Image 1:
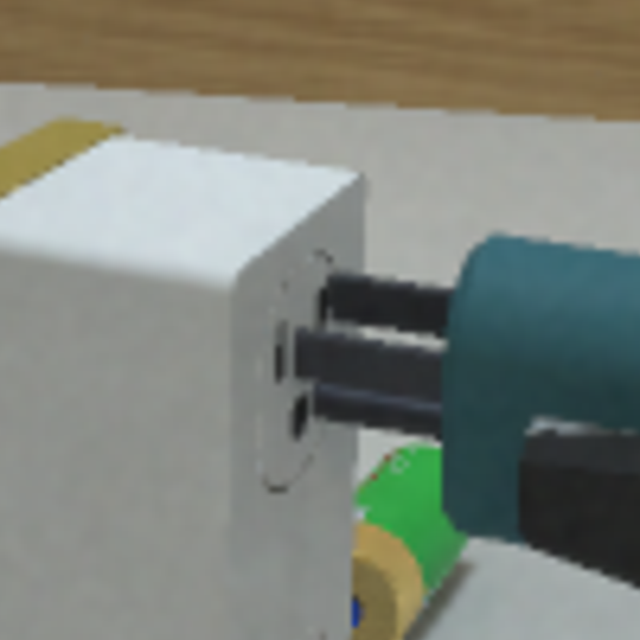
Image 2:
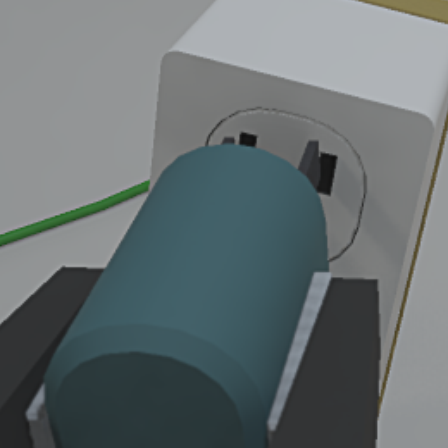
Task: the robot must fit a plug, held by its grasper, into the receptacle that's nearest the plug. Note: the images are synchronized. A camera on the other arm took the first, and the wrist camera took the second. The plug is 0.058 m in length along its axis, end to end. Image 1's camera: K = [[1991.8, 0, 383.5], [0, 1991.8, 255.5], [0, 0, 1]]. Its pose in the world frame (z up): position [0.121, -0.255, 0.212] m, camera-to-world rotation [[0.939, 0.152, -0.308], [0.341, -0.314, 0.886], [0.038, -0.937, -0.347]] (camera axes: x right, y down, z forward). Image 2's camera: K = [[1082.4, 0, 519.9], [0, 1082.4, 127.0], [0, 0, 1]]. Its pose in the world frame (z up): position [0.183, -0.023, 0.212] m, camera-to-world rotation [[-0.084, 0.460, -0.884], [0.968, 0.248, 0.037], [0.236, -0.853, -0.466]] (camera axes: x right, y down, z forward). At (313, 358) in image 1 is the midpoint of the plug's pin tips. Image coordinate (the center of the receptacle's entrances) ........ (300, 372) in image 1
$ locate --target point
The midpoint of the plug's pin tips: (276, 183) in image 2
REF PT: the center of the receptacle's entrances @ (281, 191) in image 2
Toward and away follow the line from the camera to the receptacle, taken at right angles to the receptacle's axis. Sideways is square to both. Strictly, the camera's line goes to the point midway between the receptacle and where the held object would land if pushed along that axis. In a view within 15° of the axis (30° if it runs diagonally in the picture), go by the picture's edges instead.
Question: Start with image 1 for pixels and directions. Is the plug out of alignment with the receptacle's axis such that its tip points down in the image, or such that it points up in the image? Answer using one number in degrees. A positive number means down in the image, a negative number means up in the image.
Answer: 1
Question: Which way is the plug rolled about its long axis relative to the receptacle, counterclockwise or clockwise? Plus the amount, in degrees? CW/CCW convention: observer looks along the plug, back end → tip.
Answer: Counterclockwise, 12°
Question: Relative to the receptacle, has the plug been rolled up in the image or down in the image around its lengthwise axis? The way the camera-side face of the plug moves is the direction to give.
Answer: Down
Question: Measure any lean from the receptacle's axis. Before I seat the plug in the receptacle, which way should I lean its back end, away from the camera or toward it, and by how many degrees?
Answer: Toward the camera, by 4 degrees.
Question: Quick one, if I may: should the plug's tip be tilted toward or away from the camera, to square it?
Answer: Away
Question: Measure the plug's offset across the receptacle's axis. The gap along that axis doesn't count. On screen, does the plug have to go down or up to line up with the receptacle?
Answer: Down
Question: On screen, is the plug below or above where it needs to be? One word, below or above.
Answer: above
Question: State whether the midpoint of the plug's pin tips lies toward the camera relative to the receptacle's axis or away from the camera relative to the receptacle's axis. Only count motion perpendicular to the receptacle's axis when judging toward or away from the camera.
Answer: Toward
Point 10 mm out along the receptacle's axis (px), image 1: (378, 386)
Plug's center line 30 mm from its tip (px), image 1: (559, 399)
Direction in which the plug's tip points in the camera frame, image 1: [-0.96, -0.14, 0.24]
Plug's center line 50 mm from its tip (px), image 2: (181, 416)
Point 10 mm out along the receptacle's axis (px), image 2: (262, 225)
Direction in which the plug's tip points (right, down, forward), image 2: [0.02, -0.49, 0.87]
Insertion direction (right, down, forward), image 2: [0.08, -0.46, 0.88]
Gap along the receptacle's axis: 0.0018 m
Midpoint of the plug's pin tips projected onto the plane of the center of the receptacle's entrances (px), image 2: (279, 177)
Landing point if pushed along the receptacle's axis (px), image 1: (299, 356)
